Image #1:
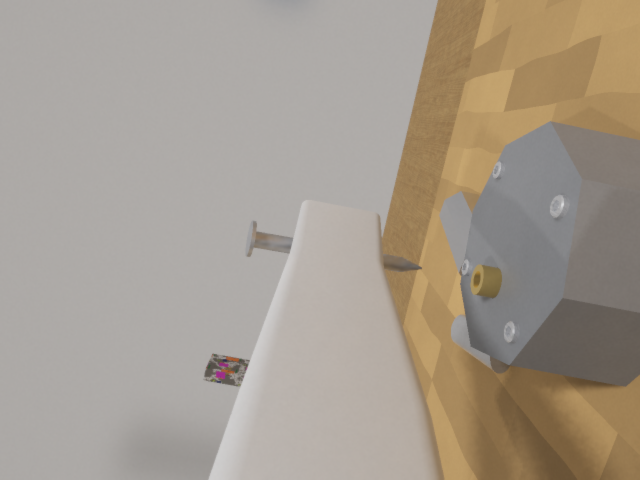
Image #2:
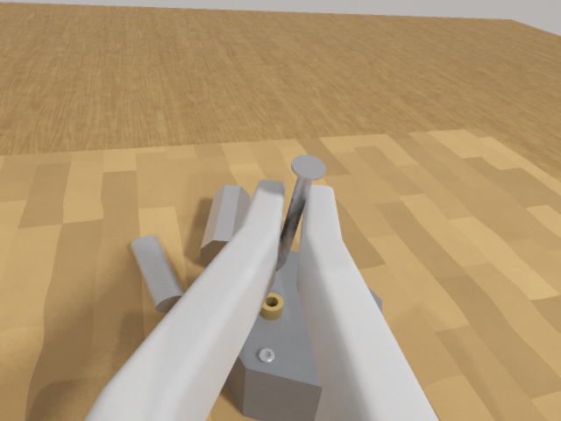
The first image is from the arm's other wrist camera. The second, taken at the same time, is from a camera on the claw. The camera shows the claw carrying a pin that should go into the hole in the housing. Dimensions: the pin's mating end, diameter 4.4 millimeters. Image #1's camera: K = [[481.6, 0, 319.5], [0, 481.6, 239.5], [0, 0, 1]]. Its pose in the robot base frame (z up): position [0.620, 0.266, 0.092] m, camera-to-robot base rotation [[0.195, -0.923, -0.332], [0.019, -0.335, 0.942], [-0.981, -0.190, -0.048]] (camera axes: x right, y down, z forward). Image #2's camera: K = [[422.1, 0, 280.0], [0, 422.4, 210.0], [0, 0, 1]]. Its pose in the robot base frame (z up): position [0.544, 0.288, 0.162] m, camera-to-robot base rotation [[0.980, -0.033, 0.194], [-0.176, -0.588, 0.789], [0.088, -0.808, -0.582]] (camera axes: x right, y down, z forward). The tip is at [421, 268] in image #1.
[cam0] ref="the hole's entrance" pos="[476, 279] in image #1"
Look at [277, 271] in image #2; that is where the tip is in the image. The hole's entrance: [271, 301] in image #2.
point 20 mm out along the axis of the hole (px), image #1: [411, 266]
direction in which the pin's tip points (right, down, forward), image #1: [0.95, 0.17, 0.26]
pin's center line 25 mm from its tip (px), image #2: [290, 226]
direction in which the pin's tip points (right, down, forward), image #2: [-0.18, 0.67, 0.72]
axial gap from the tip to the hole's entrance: 17.2 mm
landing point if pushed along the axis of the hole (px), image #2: [273, 303]
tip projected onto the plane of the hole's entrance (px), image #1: [478, 279]
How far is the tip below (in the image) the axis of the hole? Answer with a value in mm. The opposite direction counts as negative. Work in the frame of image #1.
-0.2
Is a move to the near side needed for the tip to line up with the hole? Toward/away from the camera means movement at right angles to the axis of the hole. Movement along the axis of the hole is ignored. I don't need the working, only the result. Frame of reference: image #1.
no
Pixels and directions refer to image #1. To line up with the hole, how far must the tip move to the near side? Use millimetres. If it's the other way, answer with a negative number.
-0.9
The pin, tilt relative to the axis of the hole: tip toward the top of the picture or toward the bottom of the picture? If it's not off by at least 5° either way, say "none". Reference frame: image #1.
none
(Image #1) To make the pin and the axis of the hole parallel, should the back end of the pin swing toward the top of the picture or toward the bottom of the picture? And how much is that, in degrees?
up, 1.0°
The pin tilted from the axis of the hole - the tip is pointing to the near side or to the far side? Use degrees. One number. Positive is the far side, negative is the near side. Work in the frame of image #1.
12.3
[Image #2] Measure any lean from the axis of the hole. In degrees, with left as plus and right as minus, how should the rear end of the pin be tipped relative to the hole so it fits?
+6.1°
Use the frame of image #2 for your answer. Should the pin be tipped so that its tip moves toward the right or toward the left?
Its tip should move toward the right.
